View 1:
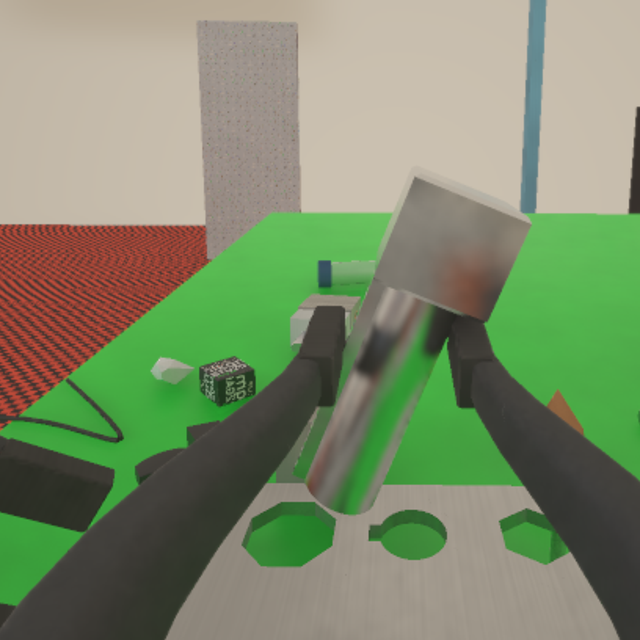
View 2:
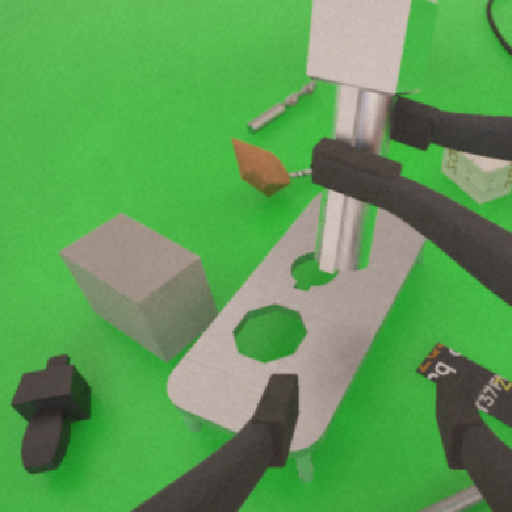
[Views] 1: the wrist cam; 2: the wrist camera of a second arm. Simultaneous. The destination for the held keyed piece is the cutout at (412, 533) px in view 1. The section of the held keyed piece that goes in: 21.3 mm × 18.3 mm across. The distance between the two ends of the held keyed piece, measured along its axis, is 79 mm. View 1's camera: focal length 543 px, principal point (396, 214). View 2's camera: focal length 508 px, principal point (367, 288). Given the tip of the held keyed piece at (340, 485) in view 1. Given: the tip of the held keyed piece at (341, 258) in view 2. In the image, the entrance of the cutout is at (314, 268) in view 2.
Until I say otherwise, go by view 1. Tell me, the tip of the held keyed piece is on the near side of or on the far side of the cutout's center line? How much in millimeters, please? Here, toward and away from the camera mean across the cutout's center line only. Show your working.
View 1: tip at (340, 485), cutout at (412, 533)
View 2: tip at (341, 258), cutout at (314, 268)
Let g be the gap along the axis, d the offset away from view 1's camera, and s the offset to the right in view 1
s ≈ -19.5 mm
In view 1 it looks 9.4 mm out along the axis: 0.77 g + 0.63 d + 0.04 s = 9.4
In view 2 it looks 9.2 mm across the axis (right is positive): -0.87 d + 0.49 s = 9.2
Solving: g = 30.9 mm, d = -21.6 mm
So: 21.6 mm to the near side
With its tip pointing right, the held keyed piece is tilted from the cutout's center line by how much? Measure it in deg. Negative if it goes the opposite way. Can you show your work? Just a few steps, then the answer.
Tip at (340, 485)
50 mm back along its center line: (418, 304)
If it were straight, that would be at (338, 288)
The difference has a component of 79.3 px right
At about 4.33 px/mm, that's 79.3 / 4.33 = 18.3 mm
Its rear end leans asin(18.3 / 50) = 21° that way, so its tip points left
So: -21
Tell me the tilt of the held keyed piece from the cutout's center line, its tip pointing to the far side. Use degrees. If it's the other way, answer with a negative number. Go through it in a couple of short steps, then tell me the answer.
If it were straight, the held keyed piece would be seen about 55° from end-on
It's seen about 55° from end-on
Its rear end leans 55 - 55 = 0°
So: 0
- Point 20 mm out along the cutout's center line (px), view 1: (413, 471)
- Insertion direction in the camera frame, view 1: [-0.01, 0.99, 0.16]
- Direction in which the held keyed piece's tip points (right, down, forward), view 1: [-0.38, 0.91, 0.15]
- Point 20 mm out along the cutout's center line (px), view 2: (311, 231)
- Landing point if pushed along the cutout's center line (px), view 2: (344, 317)
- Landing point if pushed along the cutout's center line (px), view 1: (341, 596)
